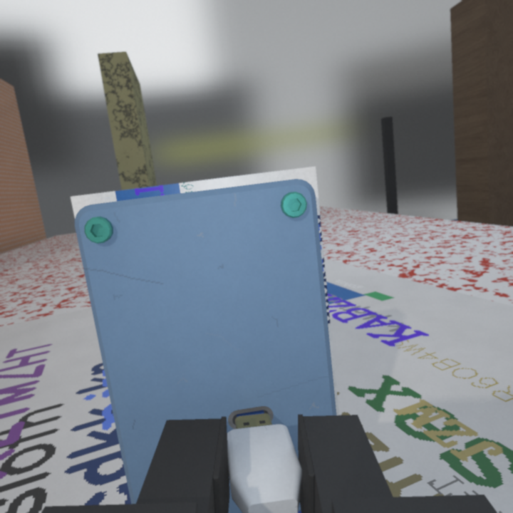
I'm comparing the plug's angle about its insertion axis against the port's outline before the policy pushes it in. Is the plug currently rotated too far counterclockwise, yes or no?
No.
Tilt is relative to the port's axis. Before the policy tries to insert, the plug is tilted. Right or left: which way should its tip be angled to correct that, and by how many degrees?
Right, 3 degrees
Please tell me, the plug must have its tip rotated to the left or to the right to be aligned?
To the right.
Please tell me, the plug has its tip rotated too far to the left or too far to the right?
Too far to the left.
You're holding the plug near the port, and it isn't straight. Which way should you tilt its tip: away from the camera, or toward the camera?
away
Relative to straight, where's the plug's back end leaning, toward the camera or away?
It's leaning away from the camera.
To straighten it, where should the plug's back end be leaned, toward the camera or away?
It should be leaned toward the camera.
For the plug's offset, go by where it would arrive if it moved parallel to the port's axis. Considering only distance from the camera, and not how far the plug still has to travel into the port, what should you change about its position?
Move it farther from the camera
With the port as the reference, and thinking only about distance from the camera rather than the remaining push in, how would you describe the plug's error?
Closer to the camera than the target
